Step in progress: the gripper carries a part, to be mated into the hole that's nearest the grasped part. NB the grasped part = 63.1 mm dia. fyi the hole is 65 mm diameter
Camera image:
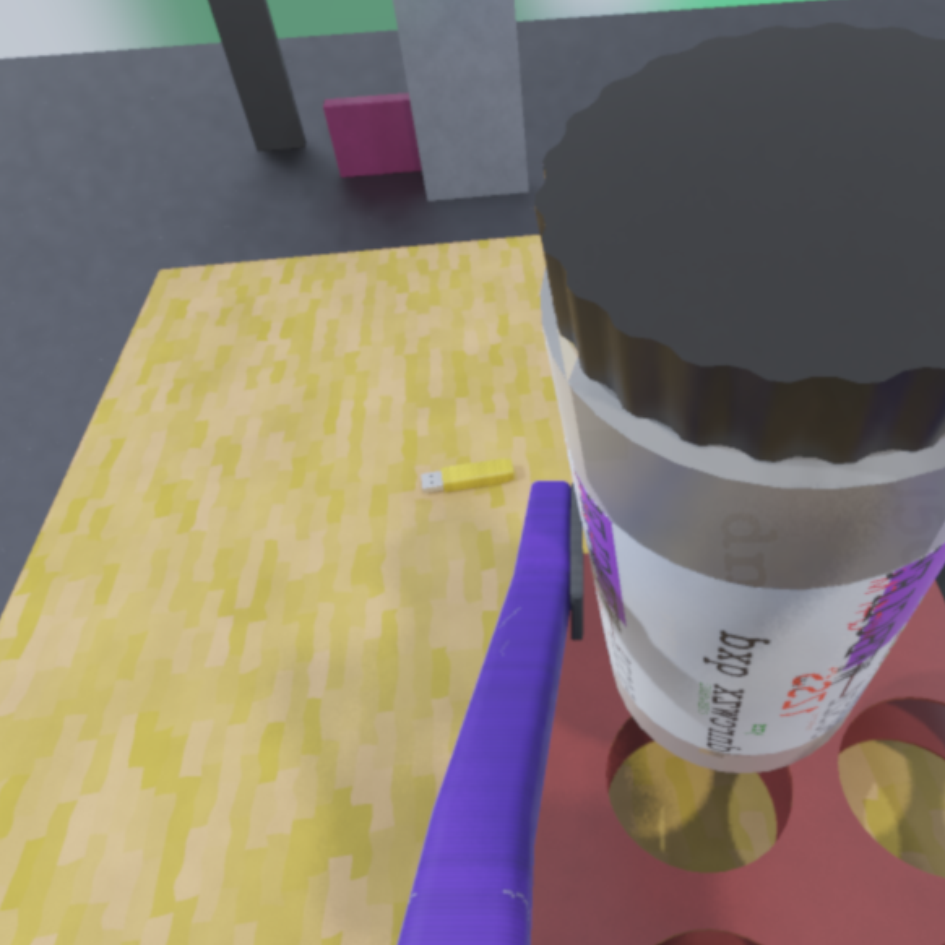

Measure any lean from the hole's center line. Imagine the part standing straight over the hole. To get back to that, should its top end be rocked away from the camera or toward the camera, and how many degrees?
Away from the camera, 12 degrees.
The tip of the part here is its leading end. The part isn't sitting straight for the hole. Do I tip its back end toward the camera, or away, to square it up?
Away
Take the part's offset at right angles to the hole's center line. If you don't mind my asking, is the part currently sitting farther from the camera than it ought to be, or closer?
closer
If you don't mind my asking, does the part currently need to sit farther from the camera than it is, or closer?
farther
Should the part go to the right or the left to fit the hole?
It should go to the left.
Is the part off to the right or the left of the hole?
It's off to the right.
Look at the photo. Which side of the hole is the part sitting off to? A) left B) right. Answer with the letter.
B
